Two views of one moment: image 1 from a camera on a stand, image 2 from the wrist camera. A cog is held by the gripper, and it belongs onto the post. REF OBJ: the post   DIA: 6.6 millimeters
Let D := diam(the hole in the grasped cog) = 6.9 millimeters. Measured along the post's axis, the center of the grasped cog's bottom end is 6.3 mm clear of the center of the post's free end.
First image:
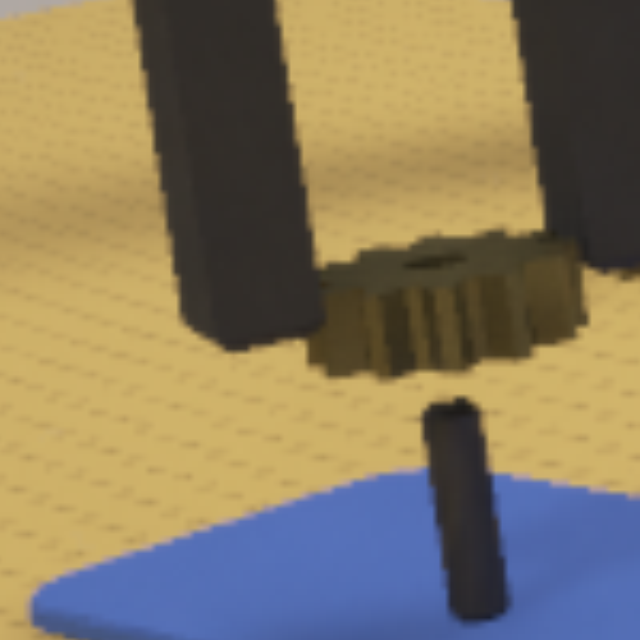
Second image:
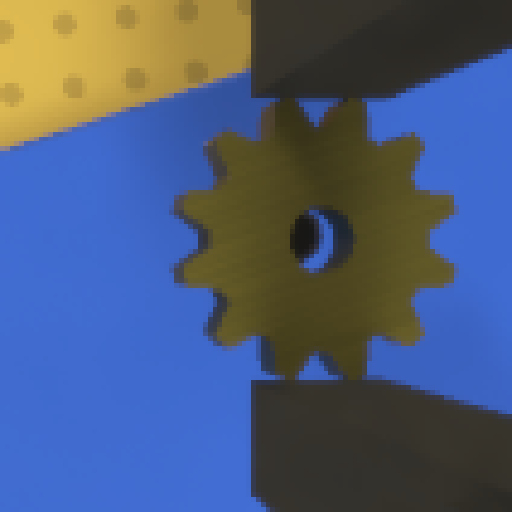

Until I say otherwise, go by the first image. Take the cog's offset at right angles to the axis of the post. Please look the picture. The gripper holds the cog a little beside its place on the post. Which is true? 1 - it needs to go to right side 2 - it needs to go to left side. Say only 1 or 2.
2
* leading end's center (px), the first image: (448, 345)
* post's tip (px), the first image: (449, 403)
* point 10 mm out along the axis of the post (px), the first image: (435, 311)
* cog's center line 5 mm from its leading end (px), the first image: (441, 298)
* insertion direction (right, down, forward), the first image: [0.15, 0.99, 0.06]
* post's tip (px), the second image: (296, 234)
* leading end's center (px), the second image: (303, 240)
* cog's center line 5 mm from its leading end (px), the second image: (313, 240)
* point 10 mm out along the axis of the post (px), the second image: (316, 232)
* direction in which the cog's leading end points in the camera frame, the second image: [-0.19, -0.02, 0.98]
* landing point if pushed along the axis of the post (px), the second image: (291, 241)
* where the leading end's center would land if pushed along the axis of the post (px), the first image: (457, 403)
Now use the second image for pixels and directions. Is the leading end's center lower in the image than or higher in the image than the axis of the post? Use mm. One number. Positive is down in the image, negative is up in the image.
0.8
